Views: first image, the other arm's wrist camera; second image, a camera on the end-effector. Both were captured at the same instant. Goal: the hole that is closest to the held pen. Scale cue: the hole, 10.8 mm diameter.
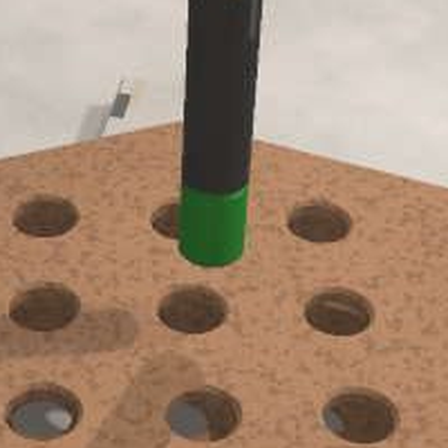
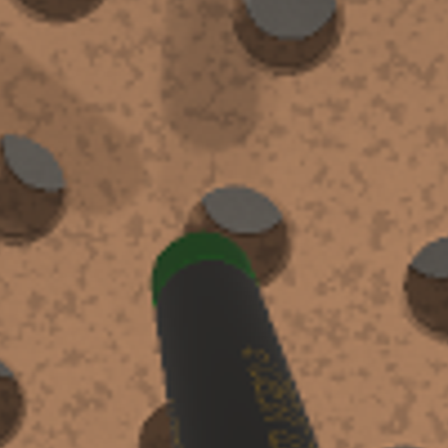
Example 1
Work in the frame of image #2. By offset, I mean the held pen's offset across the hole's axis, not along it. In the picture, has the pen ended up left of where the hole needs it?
Yes
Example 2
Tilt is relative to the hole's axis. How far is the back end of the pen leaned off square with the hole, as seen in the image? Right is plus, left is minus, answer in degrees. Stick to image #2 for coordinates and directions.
7°
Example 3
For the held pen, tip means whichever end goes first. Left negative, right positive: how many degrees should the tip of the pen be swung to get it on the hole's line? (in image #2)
7°
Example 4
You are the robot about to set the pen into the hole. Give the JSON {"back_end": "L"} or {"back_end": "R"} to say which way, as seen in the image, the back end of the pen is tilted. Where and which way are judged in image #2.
{"back_end": "R"}
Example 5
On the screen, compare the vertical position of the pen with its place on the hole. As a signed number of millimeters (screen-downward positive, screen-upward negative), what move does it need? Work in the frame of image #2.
-1 mm
